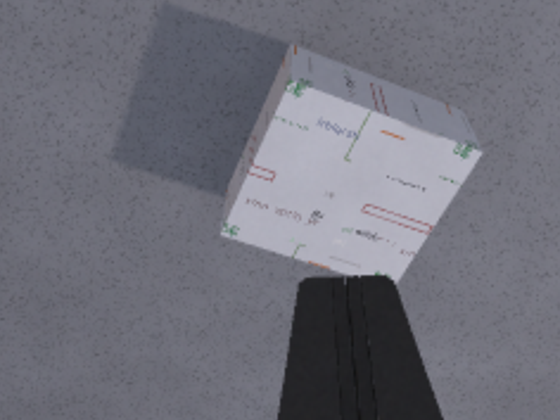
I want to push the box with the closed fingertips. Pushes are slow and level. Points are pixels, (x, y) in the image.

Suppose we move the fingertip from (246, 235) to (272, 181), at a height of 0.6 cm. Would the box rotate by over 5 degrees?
Yes.

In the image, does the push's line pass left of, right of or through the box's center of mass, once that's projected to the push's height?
Left of it

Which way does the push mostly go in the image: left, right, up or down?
up
